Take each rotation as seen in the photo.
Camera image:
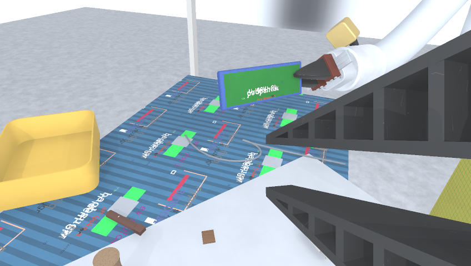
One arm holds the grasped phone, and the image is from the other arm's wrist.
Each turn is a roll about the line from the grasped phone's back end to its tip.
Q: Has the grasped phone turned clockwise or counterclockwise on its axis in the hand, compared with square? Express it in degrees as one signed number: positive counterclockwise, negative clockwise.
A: -31

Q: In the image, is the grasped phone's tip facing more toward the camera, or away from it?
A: toward

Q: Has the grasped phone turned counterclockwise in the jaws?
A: no
